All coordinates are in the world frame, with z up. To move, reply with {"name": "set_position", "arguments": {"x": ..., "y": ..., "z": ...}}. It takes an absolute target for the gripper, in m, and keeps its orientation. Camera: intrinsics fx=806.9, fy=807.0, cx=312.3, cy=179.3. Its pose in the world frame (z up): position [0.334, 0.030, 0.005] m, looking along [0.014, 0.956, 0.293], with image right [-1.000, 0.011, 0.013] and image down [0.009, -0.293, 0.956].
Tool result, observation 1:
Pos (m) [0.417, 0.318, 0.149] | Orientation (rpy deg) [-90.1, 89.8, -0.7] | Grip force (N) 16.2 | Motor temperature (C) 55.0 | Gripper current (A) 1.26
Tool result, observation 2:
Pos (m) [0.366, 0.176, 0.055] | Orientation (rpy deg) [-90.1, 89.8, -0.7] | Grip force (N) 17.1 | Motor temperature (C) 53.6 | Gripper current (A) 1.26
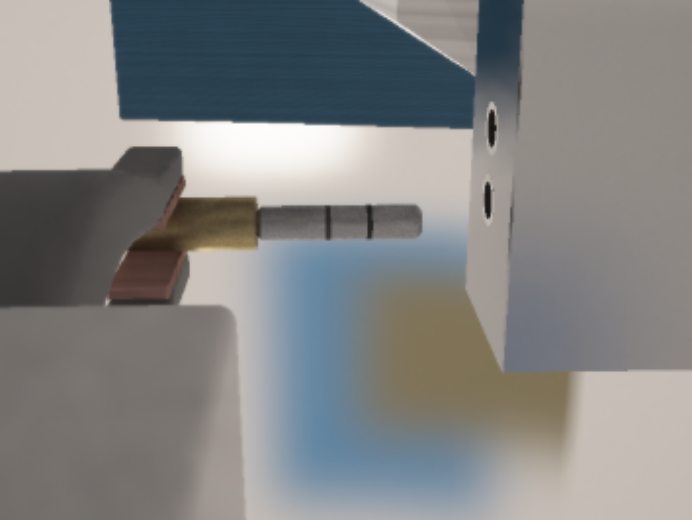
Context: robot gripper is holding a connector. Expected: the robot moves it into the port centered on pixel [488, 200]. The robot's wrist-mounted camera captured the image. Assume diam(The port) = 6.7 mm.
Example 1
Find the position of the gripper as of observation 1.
[0.417, 0.318, 0.149]
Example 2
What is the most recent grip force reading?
17.1 N
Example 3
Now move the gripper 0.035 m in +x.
{"name": "set_position", "arguments": {"x": 0.401, "y": 0.176, "z": 0.055}}
